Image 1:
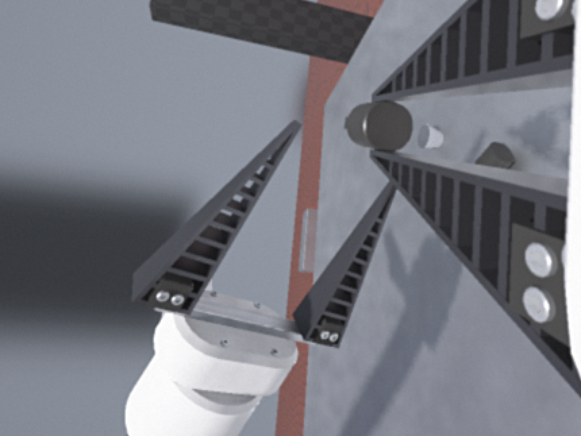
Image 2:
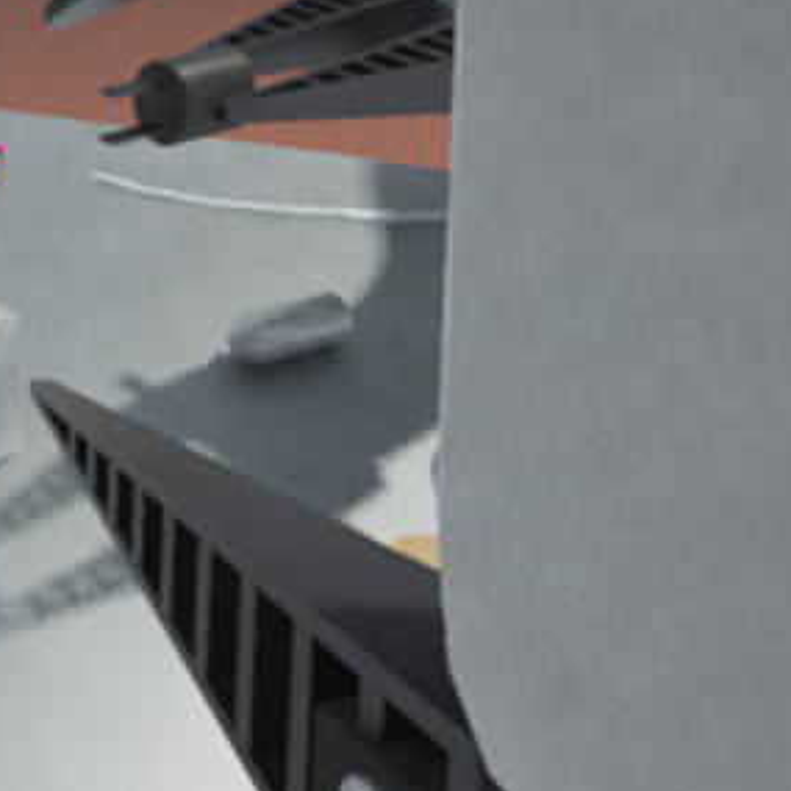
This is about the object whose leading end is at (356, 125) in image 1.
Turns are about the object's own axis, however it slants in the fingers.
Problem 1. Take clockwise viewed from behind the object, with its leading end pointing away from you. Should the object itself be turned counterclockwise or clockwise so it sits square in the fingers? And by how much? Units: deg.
counterclockwise, 8 degrees
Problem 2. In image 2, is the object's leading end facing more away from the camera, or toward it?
toward
